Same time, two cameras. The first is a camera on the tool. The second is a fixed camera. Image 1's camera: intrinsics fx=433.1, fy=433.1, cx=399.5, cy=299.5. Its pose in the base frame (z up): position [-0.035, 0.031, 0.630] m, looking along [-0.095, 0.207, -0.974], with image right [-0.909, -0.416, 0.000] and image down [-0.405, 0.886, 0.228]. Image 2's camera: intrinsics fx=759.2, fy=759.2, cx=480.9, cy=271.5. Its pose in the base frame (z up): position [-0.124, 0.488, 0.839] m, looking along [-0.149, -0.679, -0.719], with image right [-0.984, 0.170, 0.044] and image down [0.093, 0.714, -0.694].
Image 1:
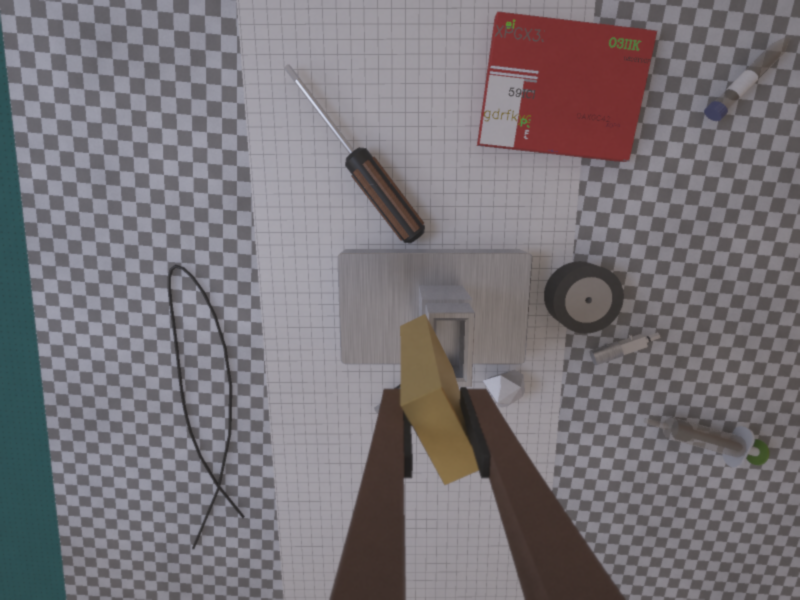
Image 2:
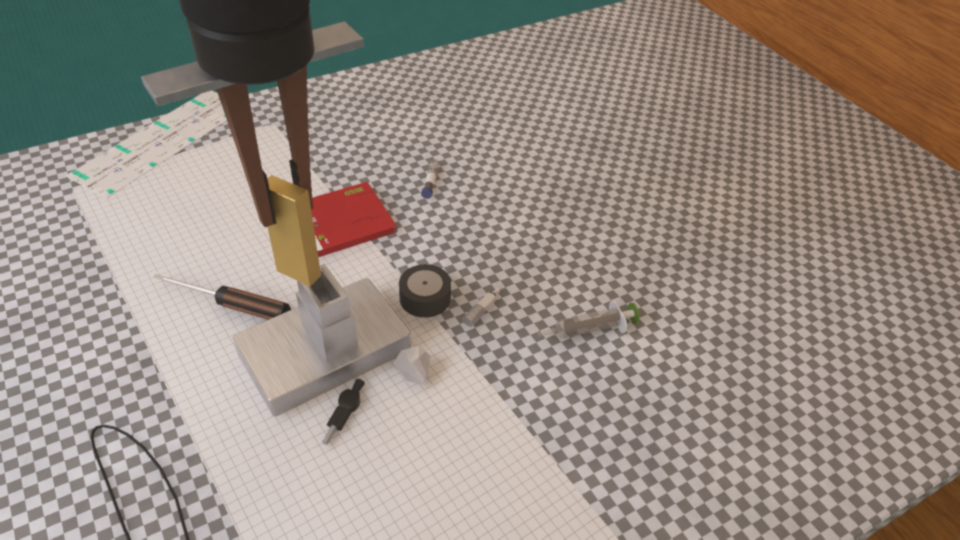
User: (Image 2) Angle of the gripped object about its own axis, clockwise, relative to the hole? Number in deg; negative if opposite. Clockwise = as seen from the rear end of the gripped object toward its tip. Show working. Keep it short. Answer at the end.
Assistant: Across its tip, its midline runs from [293, 279] to [304, 268]
Matched to the hole, that would run from [290, 277] to [307, 270]
So it's rolled about 27° anticlockwise
=> -27
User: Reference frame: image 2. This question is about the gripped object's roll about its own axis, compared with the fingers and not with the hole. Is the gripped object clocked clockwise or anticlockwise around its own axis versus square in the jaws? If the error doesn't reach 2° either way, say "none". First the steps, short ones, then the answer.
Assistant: Across its tip, its midline runs from [293, 279] to [304, 268]
Square in the fingers, that would run from [290, 277] to [307, 270]
So it's rolled about 27° anticlockwise
=> Anticlockwise
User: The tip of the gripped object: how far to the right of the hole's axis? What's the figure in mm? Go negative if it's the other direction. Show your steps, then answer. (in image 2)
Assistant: Tip at [299, 273], hole at [322, 285]
Gap along the axis ≈ 14.0 mm
Pushed straight in, it lands at [301, 286]
Its miss has a component of 20.4 px to the left
Scale that way ≈ 1.37 px/mm
Offset = 20.4 / 1.37 = 14.9 mm
=> -14.9
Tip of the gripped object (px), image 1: [426, 346]
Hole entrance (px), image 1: [450, 350]
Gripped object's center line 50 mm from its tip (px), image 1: [434, 391]
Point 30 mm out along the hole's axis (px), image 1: [458, 373]
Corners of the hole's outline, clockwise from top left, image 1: [436, 321], [465, 321], [463, 379], [435, 379]
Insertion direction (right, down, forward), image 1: [0.00, -0.23, 0.97]
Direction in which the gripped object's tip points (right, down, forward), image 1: [0.00, -0.23, 0.97]
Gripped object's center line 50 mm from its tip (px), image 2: [289, 223]
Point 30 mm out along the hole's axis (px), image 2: [317, 257]
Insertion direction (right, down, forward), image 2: [-0.04, 0.69, 0.72]
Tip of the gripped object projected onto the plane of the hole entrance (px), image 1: [425, 337]
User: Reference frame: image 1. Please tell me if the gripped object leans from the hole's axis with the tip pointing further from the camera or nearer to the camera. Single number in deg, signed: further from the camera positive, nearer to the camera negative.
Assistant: 0
